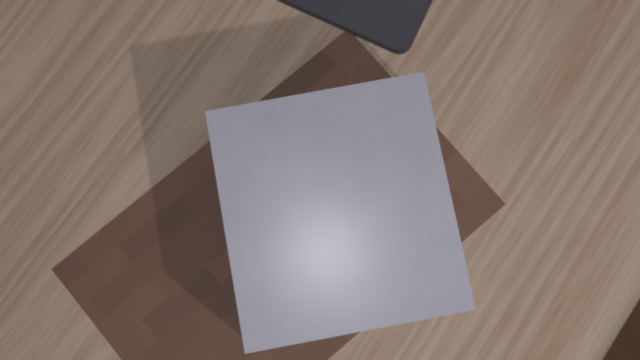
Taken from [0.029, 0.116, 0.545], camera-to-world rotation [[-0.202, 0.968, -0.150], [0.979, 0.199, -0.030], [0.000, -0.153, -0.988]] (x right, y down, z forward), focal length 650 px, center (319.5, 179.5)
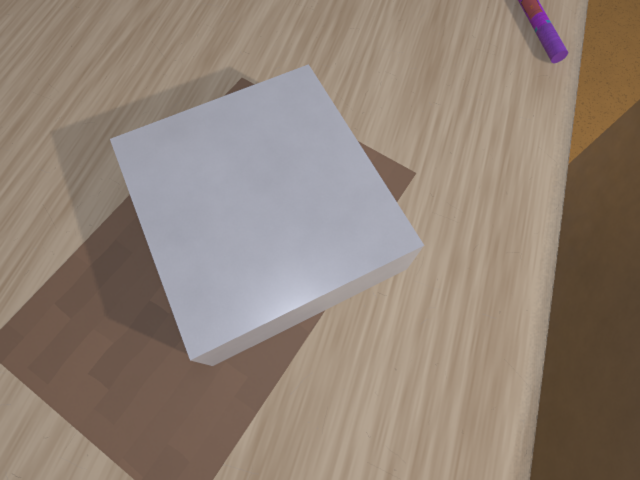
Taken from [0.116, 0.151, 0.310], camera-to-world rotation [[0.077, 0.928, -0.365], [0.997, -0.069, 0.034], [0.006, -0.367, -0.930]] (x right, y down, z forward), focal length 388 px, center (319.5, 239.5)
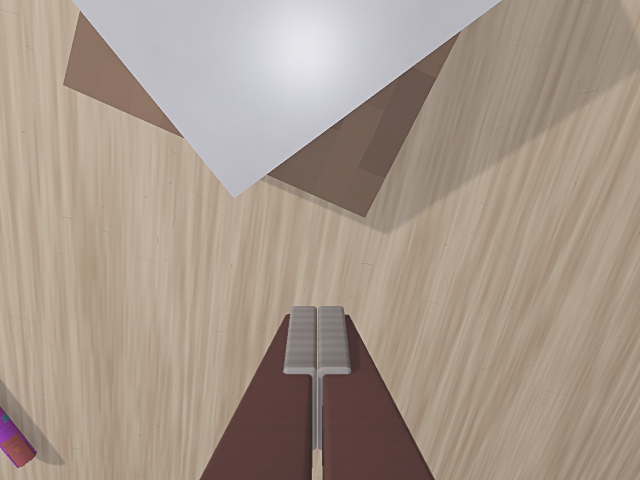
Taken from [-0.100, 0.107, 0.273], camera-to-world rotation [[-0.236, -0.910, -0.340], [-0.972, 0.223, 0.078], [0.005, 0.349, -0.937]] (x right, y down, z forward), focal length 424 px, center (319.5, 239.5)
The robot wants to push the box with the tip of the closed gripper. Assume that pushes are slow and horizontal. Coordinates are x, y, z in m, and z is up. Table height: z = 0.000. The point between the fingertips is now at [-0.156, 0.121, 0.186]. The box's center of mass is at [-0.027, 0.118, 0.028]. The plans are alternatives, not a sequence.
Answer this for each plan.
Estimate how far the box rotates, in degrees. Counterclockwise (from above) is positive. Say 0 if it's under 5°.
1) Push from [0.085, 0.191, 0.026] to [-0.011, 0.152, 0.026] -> 11
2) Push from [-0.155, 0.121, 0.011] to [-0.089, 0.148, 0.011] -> -18
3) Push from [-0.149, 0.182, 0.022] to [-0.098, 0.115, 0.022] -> 25
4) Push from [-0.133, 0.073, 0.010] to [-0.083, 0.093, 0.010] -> 0
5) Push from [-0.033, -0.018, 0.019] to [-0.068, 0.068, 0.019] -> -21
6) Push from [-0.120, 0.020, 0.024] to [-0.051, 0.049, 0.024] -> 15
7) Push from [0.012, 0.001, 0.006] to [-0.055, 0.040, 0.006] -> -21
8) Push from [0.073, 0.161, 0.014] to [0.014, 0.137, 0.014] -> 0
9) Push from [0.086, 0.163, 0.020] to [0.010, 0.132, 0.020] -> 0
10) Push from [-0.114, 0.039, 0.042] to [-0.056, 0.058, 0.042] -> 14
